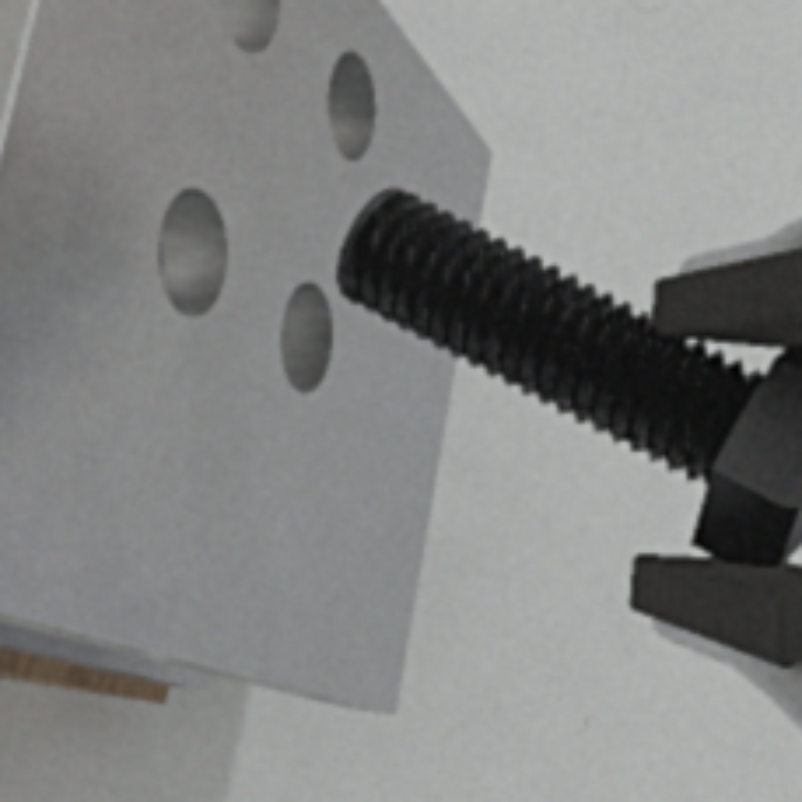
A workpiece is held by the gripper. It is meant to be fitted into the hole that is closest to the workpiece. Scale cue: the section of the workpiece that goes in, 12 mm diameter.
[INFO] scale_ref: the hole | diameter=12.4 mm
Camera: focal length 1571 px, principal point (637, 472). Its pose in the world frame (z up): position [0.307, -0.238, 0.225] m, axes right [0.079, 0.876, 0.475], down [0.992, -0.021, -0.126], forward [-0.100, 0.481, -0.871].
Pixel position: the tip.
(370, 242)

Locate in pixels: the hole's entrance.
(194, 253)

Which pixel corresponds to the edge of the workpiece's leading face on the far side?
(397, 244)

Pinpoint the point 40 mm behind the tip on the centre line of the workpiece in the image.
(744, 436)

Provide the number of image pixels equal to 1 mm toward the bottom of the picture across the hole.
10.5

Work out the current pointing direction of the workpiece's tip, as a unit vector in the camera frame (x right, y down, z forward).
[-0.86, -0.46, 0.21]

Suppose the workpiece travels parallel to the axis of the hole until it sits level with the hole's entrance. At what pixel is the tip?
(203, 234)

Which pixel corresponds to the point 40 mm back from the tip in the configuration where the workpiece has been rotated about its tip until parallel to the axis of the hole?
(791, 260)

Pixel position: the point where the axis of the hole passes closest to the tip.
(362, 261)

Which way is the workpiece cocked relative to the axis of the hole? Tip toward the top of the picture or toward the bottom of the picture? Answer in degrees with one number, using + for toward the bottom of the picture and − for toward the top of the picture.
-23

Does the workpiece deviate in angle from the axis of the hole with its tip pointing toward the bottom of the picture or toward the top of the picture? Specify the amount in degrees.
up, 23°

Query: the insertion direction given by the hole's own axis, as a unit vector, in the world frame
[-0.18, -0.72, -0.67]

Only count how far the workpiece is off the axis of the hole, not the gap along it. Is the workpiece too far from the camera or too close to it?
Too far from the camera, by 2 mm.

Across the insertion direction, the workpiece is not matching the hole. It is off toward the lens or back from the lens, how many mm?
Back from the lens, 2 mm.

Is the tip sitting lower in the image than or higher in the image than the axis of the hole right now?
higher

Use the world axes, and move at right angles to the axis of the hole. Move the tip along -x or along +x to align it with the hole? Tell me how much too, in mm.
+x, 2 mm

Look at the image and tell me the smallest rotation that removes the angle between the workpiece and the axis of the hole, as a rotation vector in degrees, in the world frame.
[3, -16, 16]

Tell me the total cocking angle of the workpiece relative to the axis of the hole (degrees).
23°
